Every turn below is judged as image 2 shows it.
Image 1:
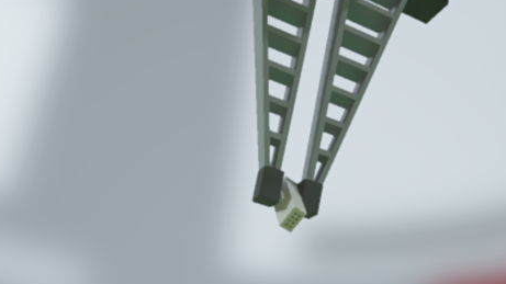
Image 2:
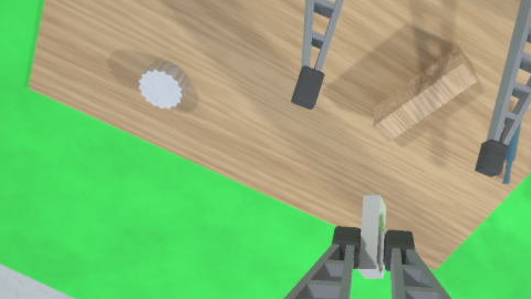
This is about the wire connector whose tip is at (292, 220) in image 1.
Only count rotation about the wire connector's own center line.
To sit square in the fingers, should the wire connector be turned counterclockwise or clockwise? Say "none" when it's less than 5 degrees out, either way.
clockwise

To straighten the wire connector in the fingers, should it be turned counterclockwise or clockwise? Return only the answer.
clockwise
